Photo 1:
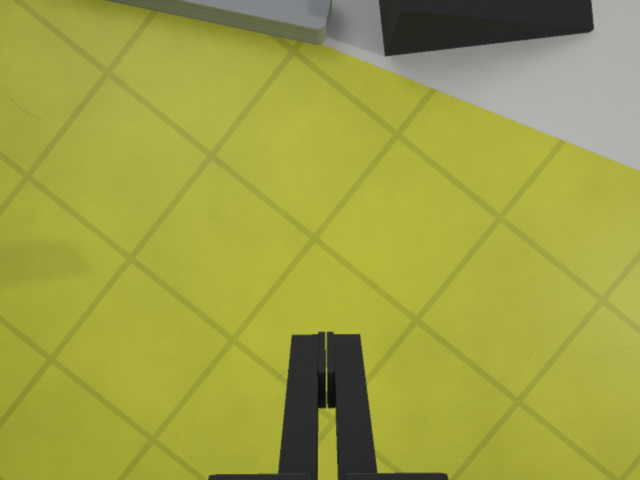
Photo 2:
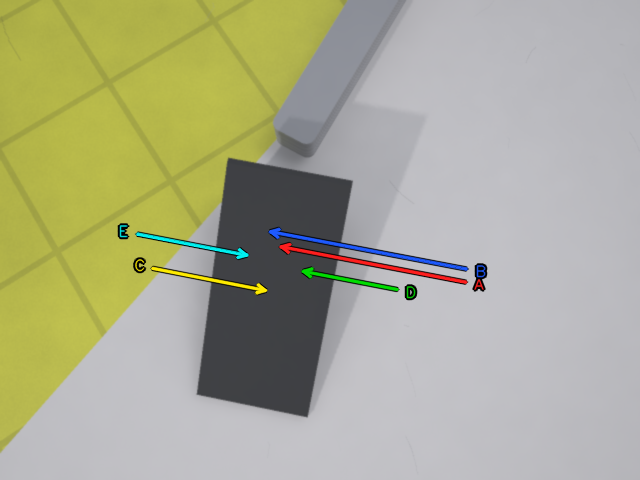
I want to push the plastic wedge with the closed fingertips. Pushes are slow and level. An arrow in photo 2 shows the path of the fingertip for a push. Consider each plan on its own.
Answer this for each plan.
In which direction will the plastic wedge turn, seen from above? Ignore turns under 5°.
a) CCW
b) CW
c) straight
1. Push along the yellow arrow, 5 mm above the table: a
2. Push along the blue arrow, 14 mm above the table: a
